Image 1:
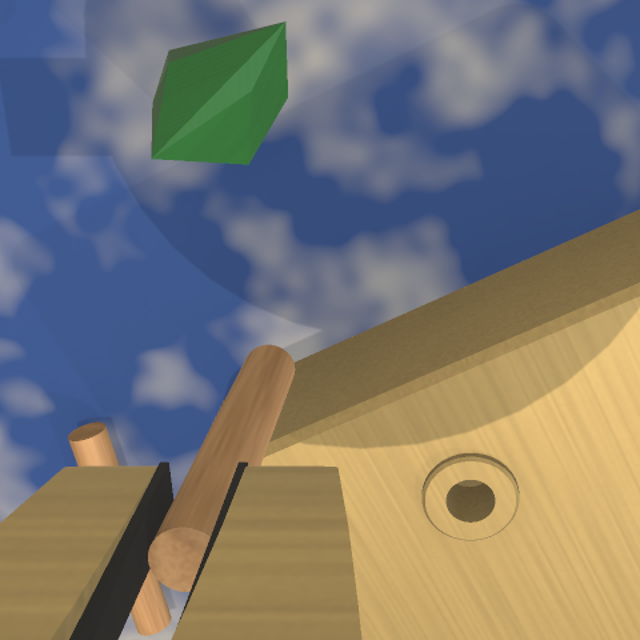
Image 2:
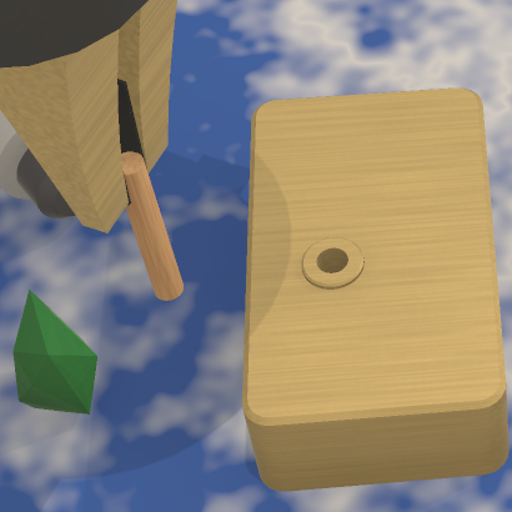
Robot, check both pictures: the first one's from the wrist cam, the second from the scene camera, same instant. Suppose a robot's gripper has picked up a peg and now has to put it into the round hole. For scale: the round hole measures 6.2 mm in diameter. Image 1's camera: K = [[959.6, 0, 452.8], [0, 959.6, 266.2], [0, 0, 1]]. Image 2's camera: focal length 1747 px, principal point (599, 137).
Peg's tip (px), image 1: (269, 368)
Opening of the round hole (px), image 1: (470, 501)
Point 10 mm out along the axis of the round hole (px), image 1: (472, 550)
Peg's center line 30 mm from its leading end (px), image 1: (203, 518)
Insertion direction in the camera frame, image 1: [0.00, -0.33, 0.94]
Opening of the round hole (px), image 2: (332, 260)
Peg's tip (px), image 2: (169, 288)
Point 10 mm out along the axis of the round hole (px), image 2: (327, 229)
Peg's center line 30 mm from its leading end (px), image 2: (134, 184)
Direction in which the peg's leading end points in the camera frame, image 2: [0.02, 0.67, 0.74]
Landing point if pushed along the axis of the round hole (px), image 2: (176, 315)
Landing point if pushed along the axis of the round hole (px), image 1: (282, 336)
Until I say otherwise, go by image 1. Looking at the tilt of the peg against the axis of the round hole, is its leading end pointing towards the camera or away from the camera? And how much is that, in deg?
Away, 2.4°
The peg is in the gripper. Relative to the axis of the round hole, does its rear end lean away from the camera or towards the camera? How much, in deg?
Towards, 2.4°
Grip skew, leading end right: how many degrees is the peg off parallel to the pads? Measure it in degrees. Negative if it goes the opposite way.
-0.6
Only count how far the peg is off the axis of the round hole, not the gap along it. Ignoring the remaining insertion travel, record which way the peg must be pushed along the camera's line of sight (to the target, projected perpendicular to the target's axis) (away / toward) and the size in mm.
Away, 19 mm
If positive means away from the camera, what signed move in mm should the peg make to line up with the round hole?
+19 mm
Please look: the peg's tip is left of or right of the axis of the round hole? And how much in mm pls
Left, 25 mm
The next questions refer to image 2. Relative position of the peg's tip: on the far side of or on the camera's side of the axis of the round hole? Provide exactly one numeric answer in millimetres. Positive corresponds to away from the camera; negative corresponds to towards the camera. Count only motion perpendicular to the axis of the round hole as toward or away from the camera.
-4
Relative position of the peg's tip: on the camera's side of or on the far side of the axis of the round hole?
Camera's side
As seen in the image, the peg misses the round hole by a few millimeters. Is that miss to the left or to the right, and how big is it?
To the left, 31 mm
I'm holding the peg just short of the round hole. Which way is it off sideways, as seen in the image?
Left.
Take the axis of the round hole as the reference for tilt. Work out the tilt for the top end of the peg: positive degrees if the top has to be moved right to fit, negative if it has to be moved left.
+1.6°
